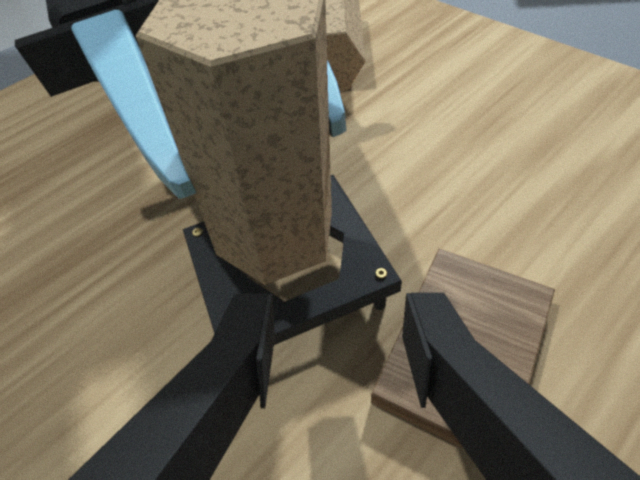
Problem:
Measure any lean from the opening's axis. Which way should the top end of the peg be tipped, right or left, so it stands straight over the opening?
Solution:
It should be tipped left.

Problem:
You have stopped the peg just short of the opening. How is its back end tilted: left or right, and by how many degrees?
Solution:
Right, 3°

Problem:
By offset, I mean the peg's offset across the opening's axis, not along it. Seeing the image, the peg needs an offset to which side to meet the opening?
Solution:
The right

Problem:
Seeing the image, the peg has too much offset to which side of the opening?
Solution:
The left

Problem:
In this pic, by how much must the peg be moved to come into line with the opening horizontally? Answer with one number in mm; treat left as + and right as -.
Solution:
-4.7 mm

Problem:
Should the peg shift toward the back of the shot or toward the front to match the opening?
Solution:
Toward the back

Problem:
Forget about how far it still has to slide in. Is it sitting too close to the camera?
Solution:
Yes

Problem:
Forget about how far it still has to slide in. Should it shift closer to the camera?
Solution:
No
